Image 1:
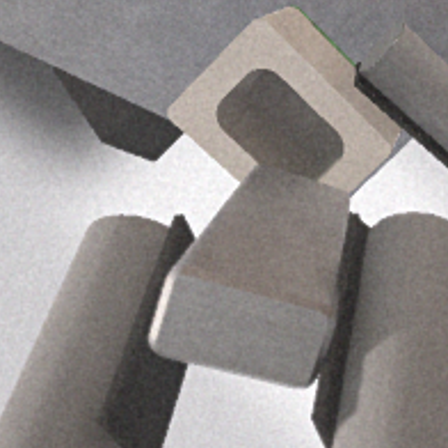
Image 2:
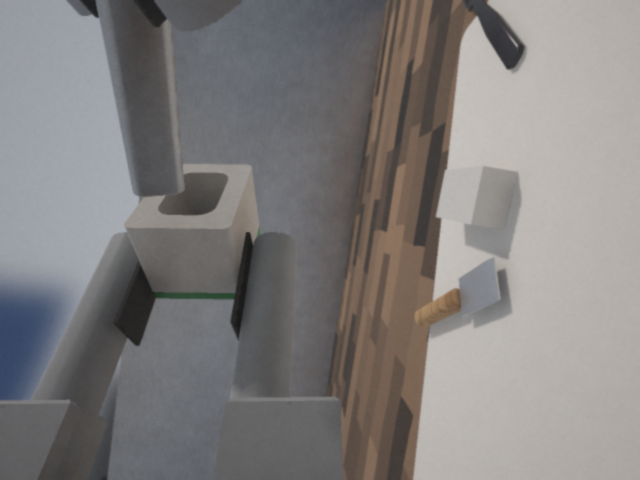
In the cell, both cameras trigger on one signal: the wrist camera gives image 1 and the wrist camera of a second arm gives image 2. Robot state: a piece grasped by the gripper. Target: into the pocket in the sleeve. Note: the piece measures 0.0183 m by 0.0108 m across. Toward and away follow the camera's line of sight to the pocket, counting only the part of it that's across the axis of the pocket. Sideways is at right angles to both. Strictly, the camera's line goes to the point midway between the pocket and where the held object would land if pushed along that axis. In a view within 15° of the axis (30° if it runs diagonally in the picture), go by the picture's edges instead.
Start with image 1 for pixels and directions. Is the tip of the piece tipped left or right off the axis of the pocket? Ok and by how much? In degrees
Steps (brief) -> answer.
Tip at (295, 204)
50 mm back along its center line: (258, 296)
If it were straight, that would be at (198, 335)
The difference has a component of 62.5 px right
At about 8.26 px/mm, that's 62.5 / 8.26 = 7.6 mm
Its tail end leans asin(7.6 / 50) = 9° that way, so its tip points left
=> Left, 9°
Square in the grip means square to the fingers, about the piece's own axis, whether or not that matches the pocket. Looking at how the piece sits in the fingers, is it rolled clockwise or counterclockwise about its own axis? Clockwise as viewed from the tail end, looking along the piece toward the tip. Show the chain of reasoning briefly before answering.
Across its tip, its midline runs from (249, 189) to (340, 217)
Square in the fingers, that would run from (247, 206) to (342, 201)
So it's rolled about 21° clockwise
=> Clockwise
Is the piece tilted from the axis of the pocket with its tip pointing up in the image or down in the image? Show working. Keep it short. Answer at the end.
Tip at (295, 204)
50 mm back along its center line: (258, 296)
If it were straight, that would be at (198, 335)
The difference has a component of 35.4 px up in the image
At about 7.43 px/mm, that's 35.4 / 7.43 = 4.8 mm
Its tail end leans asin(4.8 / 50) = 6° that way, so its tip points down in the image
=> Down
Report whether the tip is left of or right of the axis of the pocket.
Right
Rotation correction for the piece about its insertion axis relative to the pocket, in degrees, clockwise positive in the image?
+26
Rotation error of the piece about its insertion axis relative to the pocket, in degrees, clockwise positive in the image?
-26
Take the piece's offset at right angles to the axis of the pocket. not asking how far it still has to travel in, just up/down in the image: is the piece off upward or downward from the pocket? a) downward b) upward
a
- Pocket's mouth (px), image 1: (281, 131)
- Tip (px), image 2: (156, 176)
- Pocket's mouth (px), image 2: (195, 191)
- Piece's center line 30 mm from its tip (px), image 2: (137, 38)
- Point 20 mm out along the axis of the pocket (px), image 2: (178, 122)
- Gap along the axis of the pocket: 10.9 mm
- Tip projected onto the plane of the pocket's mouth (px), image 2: (168, 213)
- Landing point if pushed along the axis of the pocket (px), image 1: (309, 185)
